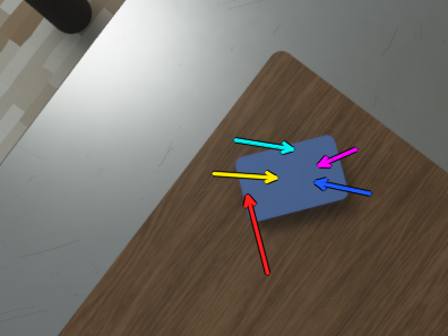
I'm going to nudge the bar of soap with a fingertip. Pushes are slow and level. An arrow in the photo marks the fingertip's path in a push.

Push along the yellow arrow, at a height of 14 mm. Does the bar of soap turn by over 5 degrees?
No.
